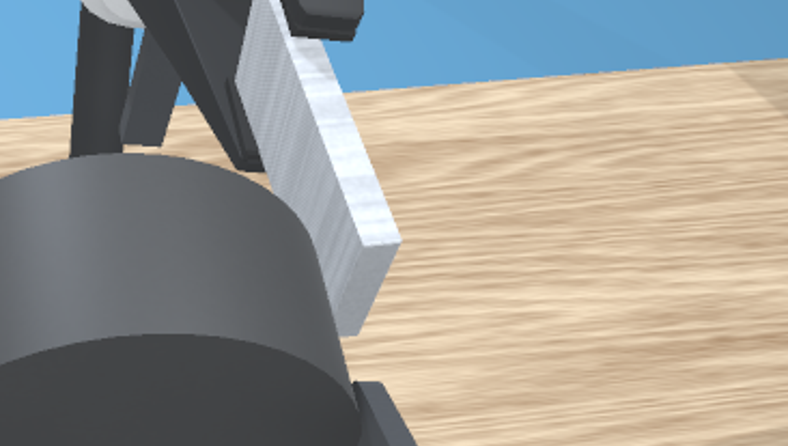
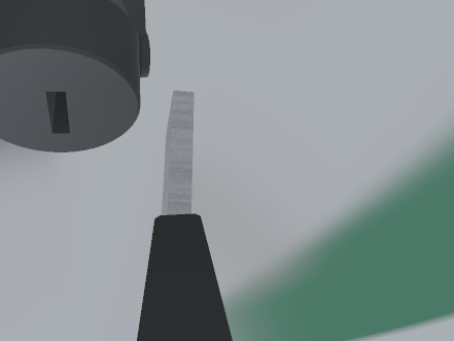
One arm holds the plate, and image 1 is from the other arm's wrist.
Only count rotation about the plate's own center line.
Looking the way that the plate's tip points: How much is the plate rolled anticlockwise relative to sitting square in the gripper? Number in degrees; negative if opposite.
-7
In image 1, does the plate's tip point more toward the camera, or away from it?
Toward
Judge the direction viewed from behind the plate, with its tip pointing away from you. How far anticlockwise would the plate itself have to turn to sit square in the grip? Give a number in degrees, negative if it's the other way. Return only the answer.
7
